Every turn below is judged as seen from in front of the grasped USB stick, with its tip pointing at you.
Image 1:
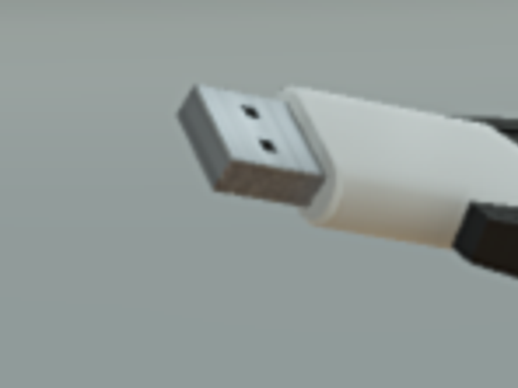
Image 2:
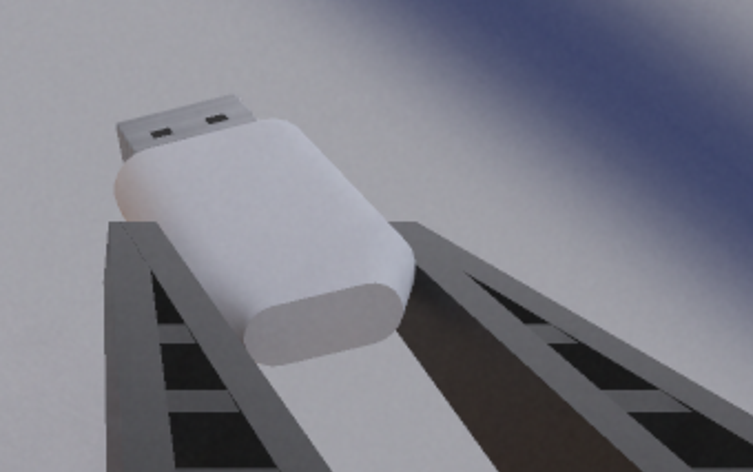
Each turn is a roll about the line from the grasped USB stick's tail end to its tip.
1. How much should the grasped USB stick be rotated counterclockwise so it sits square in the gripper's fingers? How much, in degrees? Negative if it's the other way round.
15
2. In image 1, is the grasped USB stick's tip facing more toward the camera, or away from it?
Toward
